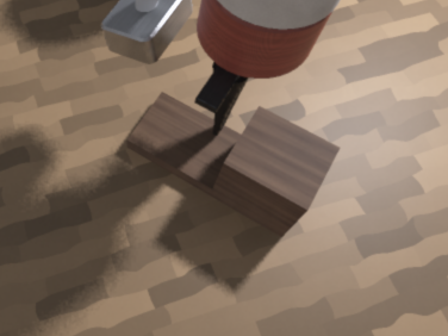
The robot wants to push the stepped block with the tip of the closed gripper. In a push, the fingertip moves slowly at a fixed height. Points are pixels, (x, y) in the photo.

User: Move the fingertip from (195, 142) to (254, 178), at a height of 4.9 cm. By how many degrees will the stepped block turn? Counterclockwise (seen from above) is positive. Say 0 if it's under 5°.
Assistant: 11
